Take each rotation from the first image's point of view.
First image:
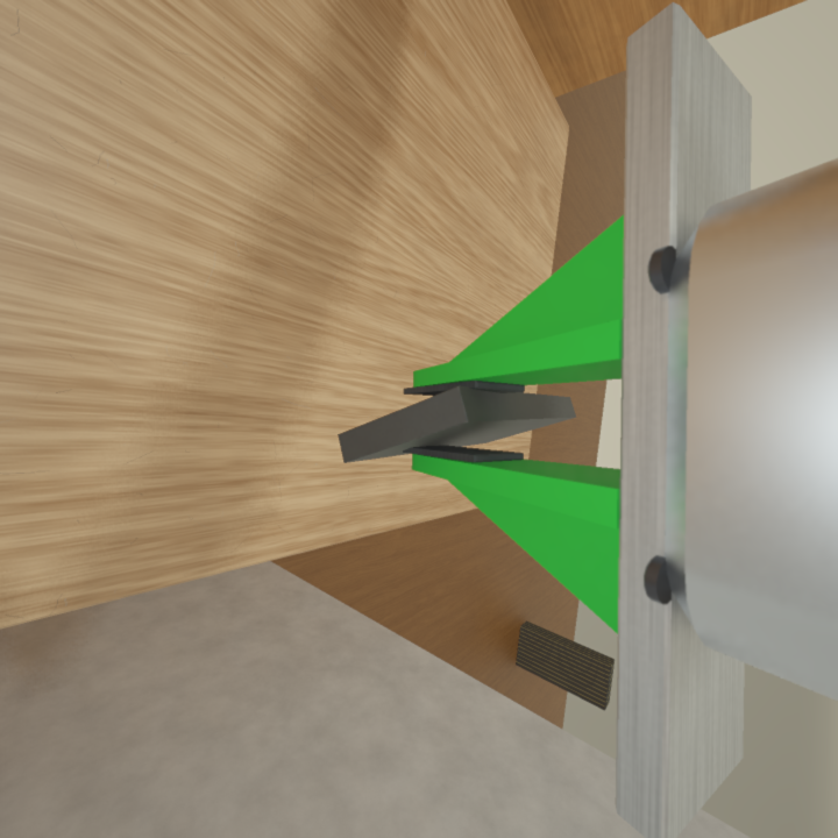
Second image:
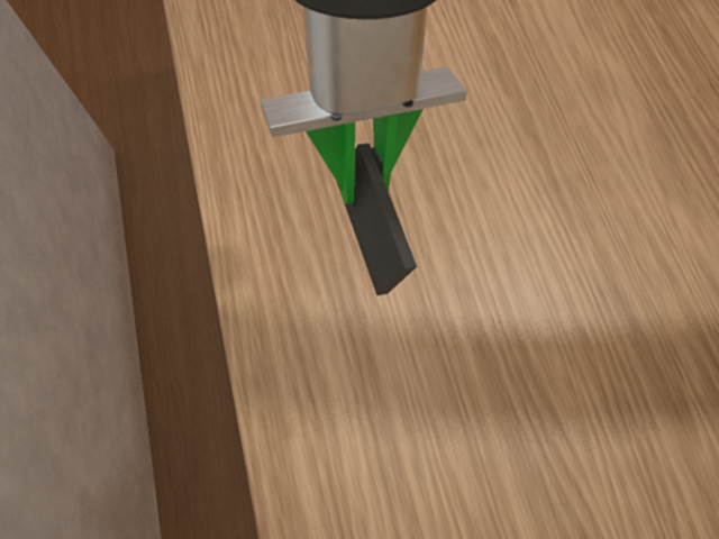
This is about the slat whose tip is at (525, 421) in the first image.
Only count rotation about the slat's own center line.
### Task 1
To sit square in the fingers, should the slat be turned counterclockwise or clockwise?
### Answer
clockwise
